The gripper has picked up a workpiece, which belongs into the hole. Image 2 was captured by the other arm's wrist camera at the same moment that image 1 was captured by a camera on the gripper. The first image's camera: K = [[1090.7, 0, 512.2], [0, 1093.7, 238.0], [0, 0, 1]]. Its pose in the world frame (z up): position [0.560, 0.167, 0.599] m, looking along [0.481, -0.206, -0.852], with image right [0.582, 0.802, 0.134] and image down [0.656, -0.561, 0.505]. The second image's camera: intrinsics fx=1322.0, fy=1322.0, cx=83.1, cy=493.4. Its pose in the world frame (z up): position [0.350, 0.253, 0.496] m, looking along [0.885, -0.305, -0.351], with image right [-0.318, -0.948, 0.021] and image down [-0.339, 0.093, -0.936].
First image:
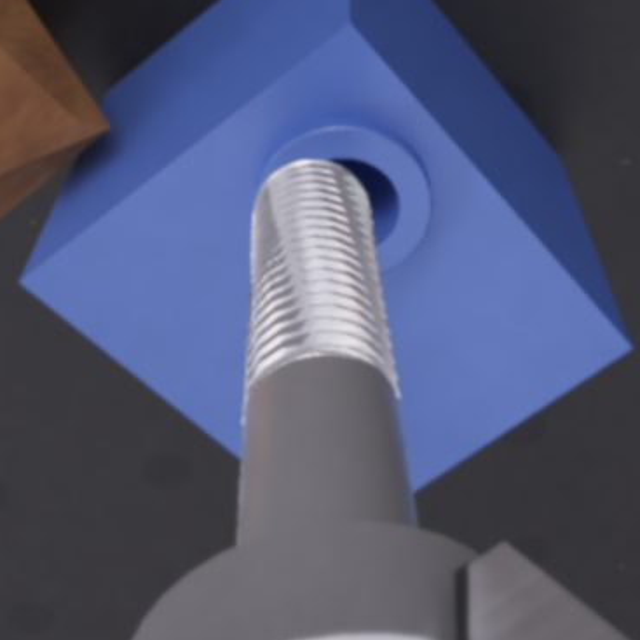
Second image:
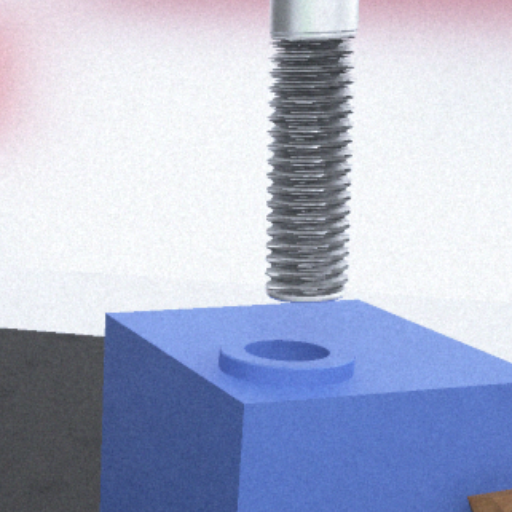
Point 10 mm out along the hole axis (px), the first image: (344, 234)
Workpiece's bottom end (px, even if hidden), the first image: (312, 209)
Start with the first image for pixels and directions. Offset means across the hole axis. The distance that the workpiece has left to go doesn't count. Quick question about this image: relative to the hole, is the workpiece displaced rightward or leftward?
It's displaced leftward.
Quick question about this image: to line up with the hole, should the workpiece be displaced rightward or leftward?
It should be displaced rightward.
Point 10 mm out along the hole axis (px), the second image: (290, 310)
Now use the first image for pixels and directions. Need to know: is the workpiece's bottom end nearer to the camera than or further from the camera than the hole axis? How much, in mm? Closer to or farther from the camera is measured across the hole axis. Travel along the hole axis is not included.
8.6 mm nearer
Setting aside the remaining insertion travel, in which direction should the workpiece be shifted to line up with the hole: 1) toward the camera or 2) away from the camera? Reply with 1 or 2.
2
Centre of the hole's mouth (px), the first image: (344, 208)
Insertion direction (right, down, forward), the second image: [-0.02, 0.94, 0.35]
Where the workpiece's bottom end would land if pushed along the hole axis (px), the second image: (300, 361)
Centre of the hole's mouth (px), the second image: (287, 350)
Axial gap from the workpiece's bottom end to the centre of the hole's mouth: 16.3 mm
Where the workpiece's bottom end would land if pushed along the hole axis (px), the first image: (314, 166)
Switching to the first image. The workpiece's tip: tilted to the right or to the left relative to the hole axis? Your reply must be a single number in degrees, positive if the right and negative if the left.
-2
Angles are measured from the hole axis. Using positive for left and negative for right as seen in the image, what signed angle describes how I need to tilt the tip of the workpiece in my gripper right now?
-2°
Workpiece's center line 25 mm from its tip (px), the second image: (308, 187)
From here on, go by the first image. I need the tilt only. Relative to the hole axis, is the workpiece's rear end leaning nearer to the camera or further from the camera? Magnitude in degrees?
3° nearer
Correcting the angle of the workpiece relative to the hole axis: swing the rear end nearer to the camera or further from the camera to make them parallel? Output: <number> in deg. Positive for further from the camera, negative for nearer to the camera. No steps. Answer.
3
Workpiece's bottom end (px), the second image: (306, 294)
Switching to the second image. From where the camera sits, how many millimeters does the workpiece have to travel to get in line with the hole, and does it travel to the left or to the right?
3.5 mm, to the left
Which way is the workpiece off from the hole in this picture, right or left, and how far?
Right, 3.5 mm
